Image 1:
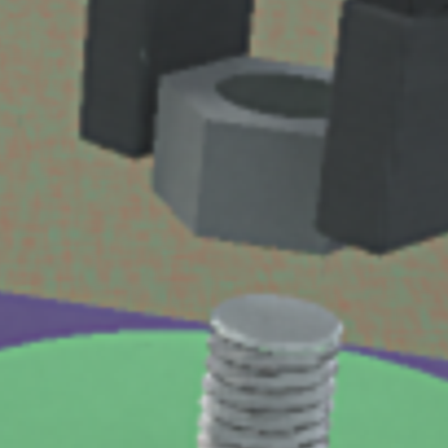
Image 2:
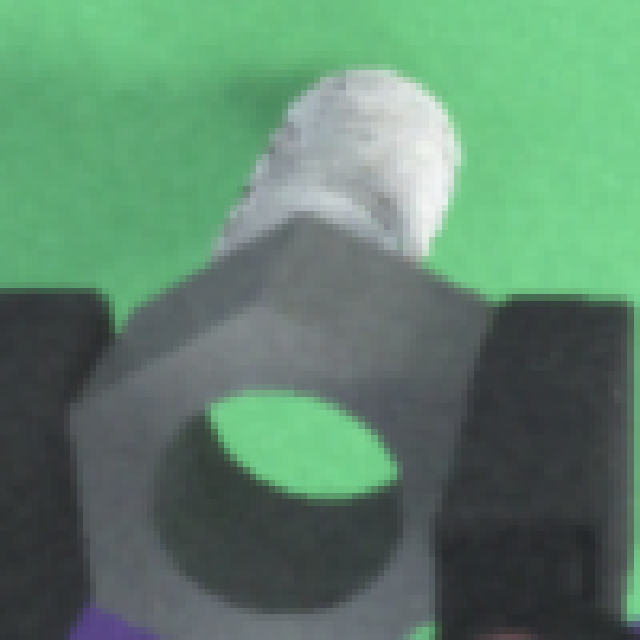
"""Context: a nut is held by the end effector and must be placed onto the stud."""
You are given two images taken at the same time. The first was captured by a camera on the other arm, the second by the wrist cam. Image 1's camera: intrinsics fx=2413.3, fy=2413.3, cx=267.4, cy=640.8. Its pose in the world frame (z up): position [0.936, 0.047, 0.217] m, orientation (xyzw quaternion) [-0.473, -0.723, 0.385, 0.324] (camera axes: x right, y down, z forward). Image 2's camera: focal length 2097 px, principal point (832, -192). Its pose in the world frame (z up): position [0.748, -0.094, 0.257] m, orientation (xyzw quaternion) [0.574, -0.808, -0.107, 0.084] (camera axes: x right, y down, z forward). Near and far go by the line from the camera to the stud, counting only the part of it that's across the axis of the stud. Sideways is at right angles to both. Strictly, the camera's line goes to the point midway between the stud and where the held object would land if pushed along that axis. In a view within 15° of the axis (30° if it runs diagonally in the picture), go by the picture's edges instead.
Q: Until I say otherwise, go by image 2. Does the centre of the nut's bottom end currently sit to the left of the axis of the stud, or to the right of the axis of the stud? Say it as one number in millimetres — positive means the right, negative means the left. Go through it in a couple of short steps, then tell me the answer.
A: Leading end at (323, 394), stud at (306, 286)
Gap along the axis ≈ 11.6 mm
Pushed straight on, it lands at (356, 314)
Its miss has a component of 56.9 px to the right
Scale that way ≈ 13.07 px/mm
Offset = 56.9 / 13.07 = 4.4 mm
=> 4.4
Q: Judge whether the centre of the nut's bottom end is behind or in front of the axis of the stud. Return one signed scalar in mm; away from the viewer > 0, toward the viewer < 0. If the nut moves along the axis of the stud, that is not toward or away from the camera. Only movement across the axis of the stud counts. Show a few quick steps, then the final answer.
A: Image 2: leading end at (323, 394), stud at (306, 286)
Image 1: leading end at (276, 210), stud at (277, 318)
Let g be the gap along the axis, d the offset away from image 2's camera, and s the offset to the right in image 2
s ≈ 4.3 mm
In image 2 it looks 6.4 mm out along the axis: 0.51 g + 0.86 d - 0.02 s = 6.4
In image 1 it looks 12.3 mm out along the axis: 0.93 g + 0.18 d + 0.33 s = 12.3
Solving: g = 11.6 mm, d = 0.7 mm
=> 0.7
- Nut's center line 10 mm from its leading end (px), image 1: (285, 126)
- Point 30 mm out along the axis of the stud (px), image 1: (305, 65)
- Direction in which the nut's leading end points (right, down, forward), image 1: [-0.10, 0.86, 0.49]
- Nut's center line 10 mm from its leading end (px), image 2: (290, 474)
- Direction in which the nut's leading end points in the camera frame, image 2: [-0.01, -0.27, 0.96]
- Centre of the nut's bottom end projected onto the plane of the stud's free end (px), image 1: (265, 303)
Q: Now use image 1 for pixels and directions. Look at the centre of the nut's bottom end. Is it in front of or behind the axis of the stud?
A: Behind
